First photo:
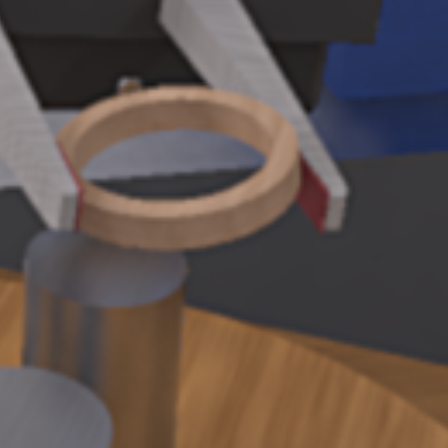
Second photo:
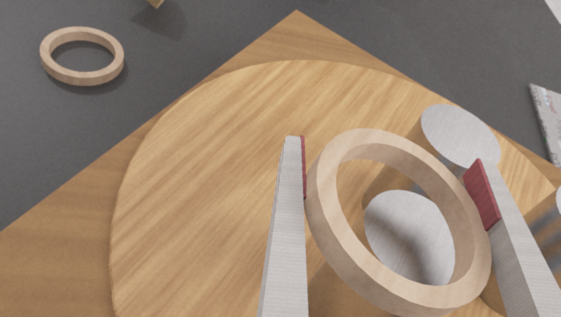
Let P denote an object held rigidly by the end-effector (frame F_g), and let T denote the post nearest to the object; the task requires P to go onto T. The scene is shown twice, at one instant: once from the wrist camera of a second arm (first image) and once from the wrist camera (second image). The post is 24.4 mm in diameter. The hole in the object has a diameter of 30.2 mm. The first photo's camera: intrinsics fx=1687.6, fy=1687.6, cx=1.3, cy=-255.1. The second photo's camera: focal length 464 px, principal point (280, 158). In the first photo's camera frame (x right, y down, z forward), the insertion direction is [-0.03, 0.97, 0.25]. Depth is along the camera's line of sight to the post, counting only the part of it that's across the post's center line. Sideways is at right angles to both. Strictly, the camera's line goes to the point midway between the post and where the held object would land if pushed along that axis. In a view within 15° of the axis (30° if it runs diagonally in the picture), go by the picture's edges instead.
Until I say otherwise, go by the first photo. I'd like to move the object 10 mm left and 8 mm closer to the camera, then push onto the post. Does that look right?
No. Tilt the object's upper end 8 deg right and 3 deg farther from the camera, pivoting on its leading end. Then make that move, and slide it straight on.
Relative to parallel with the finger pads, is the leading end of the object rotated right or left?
right
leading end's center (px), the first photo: (175, 179)
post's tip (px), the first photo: (105, 261)
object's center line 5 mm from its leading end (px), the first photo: (172, 150)
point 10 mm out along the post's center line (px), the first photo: (108, 201)
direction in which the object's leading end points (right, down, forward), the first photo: [0.11, 0.95, 0.28]
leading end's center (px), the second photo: (390, 222)
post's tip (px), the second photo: (415, 235)
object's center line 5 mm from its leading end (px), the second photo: (405, 209)
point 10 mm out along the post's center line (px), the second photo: (439, 211)
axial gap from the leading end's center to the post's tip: 10 mm
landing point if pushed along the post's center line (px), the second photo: (368, 246)
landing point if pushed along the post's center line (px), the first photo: (171, 238)
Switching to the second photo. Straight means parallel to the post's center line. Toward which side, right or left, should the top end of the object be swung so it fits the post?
left
